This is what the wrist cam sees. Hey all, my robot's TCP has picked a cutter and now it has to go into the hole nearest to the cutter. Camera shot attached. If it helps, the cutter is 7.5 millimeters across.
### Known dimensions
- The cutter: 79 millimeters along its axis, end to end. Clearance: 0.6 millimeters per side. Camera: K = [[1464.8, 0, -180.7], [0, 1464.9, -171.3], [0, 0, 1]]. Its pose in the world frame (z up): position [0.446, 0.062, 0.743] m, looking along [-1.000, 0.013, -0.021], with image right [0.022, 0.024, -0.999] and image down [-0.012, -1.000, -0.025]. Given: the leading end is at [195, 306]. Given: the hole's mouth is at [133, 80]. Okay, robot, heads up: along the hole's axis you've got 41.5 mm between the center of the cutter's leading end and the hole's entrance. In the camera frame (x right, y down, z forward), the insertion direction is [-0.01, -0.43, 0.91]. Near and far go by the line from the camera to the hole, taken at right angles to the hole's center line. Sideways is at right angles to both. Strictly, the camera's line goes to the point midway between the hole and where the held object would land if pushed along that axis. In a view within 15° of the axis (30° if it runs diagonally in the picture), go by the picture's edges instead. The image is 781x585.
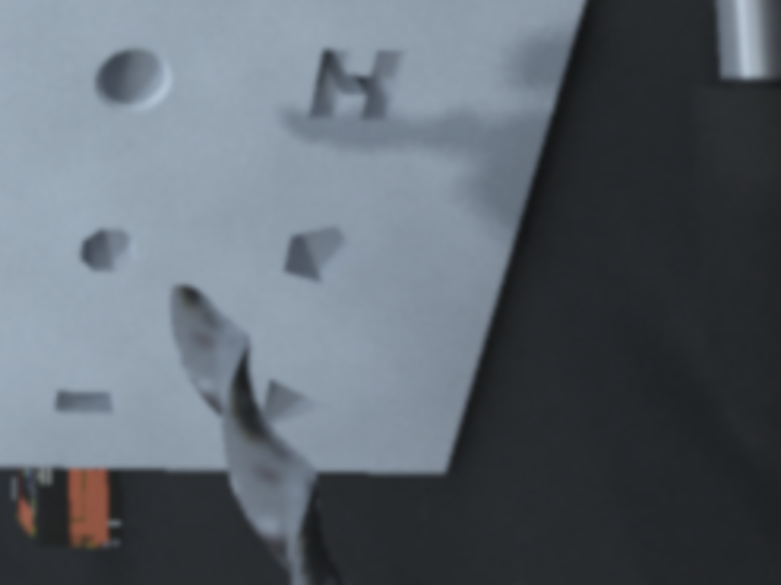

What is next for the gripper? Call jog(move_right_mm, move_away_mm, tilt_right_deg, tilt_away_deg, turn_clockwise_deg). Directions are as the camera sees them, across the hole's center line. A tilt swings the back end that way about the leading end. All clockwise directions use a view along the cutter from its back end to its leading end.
jog(1.6, 0.3, -4, 6, 0)
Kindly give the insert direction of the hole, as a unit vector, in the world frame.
[-0.90, 0.44, 0.00]
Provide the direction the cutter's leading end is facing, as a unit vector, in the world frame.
[-0.95, 0.32, 0.02]
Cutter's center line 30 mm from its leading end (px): [290, 515]
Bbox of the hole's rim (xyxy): [100, 53, 165, 107]
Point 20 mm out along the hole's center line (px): [166, 176]
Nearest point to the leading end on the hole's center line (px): [211, 303]
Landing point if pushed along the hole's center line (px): [120, 82]
